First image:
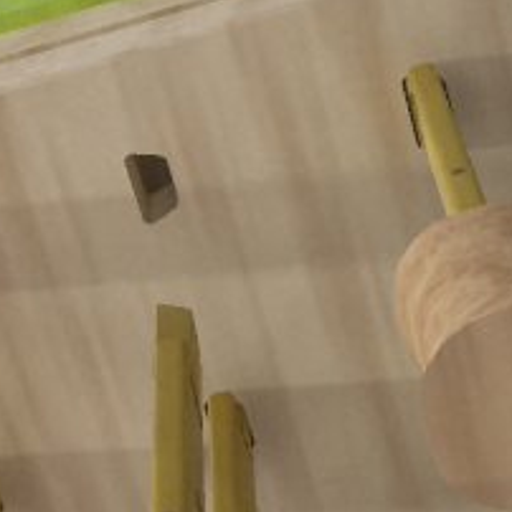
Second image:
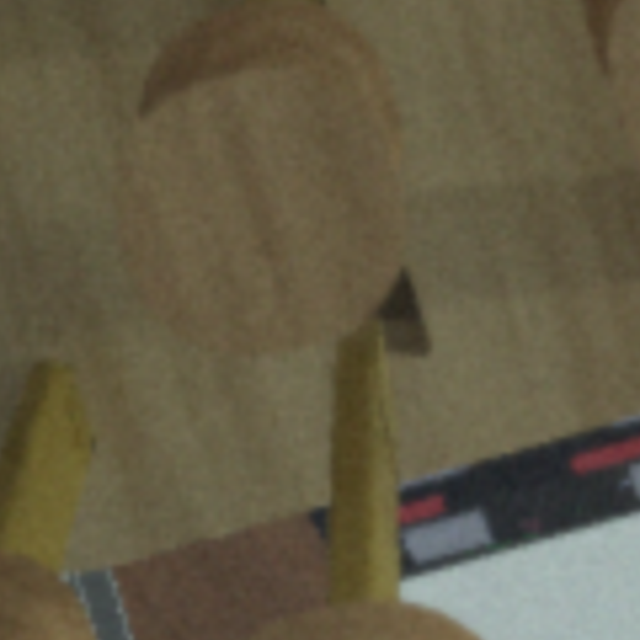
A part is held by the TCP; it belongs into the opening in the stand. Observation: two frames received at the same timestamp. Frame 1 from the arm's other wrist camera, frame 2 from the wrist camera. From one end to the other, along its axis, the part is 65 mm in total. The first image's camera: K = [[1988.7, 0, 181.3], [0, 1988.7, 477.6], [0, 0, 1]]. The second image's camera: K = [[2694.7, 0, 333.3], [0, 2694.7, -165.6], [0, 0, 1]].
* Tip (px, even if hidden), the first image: [178, 330]
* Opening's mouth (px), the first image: [153, 186]
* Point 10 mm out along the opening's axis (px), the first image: [152, 230]
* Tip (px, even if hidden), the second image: [364, 362]
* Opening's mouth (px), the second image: [395, 316]
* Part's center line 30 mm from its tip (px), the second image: [365, 569]
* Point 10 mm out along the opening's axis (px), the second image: [397, 366]
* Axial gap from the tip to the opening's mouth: 20.6 mm
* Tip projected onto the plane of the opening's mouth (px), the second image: [364, 260]
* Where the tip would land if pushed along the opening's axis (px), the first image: [178, 229]
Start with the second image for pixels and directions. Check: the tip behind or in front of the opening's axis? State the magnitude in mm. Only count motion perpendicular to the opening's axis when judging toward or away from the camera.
In front, 4.0 mm
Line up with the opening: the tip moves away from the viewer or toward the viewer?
Away
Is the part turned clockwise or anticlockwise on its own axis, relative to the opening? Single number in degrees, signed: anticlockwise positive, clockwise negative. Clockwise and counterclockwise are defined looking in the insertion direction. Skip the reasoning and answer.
-6
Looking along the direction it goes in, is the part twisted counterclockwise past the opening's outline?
No.
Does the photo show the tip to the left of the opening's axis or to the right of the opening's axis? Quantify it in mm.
Left, 2.0 mm
